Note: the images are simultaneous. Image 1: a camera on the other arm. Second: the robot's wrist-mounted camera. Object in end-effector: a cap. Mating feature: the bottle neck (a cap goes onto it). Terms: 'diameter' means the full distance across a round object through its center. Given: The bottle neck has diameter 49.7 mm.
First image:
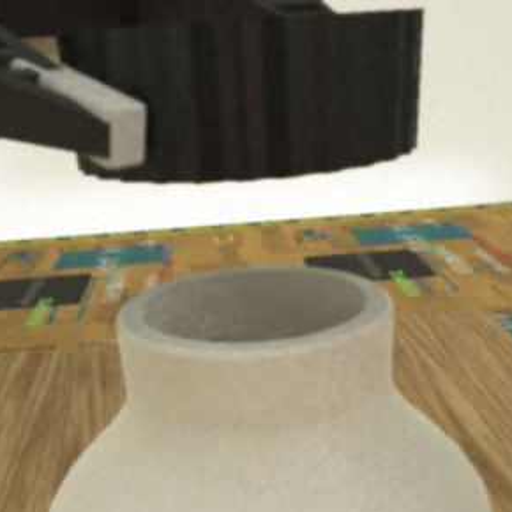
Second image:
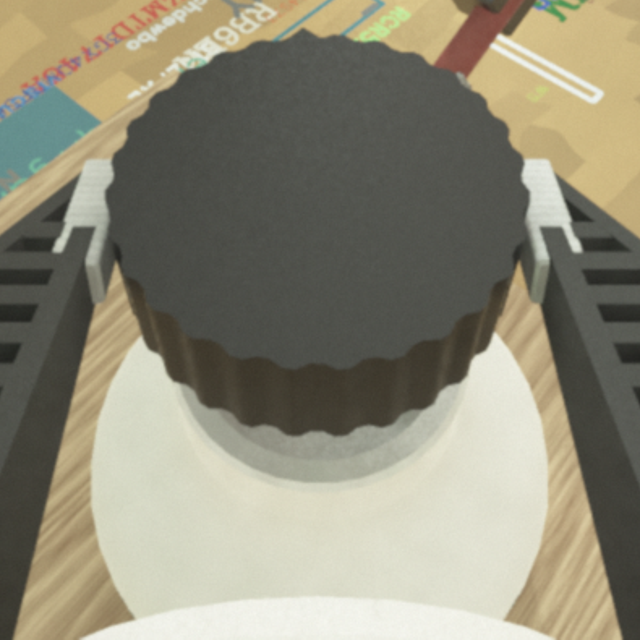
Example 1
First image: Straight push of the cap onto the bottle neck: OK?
Yes. It's lined up and straight, so push it straight on.
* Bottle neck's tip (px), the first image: (253, 301)
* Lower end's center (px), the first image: (246, 153)
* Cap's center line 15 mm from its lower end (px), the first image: (240, 46)
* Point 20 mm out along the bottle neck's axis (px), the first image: (246, 183)
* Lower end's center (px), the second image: (317, 255)
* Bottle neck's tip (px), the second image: (319, 339)
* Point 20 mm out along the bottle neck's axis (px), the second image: (320, 273)
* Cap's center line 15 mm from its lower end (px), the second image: (317, 192)
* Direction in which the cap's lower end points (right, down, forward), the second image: [0.00, 0.65, 0.76]
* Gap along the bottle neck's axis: 24.5 mm
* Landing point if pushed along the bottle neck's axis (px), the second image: (317, 338)
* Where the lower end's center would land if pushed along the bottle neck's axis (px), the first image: (255, 301)
